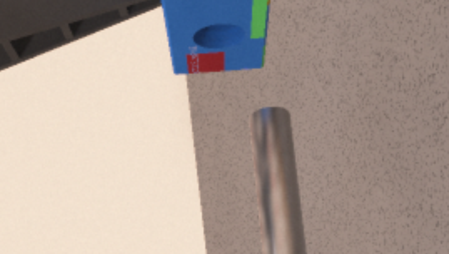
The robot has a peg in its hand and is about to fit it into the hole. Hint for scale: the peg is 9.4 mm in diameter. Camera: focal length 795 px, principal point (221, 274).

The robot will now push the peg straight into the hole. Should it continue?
No. Swing the peg's back end 9 degrees farther from the camera, pivoting on its tip. Move the peg 9.6 mm left and 6.5 mm closer to the camera. Then slide it straight in.
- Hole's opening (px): (219, 36)
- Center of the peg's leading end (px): (269, 117)
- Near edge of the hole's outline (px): (217, 24)
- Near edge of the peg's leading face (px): (269, 106)
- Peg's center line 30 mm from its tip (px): (283, 240)
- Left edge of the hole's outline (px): (193, 39)
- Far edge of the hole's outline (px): (221, 48)
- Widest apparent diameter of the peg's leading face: 41 px
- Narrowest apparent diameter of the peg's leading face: 20 px
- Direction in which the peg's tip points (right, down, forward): [-0.08, -0.95, 0.31]
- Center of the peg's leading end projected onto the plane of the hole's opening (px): (263, 45)
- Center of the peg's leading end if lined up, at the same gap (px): (225, 111)
